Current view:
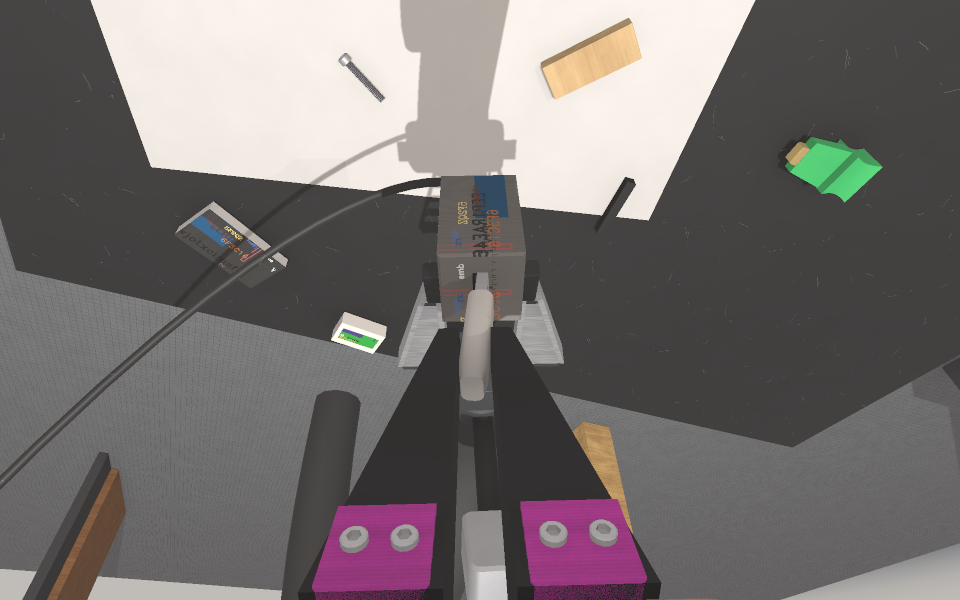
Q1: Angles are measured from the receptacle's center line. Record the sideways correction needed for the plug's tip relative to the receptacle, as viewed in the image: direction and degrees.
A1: Left, 5°

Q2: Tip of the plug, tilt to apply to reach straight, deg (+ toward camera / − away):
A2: 4°

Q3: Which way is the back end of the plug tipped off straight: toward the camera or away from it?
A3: The back end is tipped toward the camera.

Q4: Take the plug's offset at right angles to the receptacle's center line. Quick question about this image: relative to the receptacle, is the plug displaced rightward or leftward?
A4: It's displaced rightward.

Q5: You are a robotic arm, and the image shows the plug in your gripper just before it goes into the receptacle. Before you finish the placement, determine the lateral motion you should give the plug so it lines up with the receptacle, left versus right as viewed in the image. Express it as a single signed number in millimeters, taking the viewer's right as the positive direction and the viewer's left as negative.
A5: -1.8 mm

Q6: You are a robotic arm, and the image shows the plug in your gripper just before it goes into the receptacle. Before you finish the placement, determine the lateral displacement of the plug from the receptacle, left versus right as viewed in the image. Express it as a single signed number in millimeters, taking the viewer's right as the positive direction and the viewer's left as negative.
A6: +1.8 mm
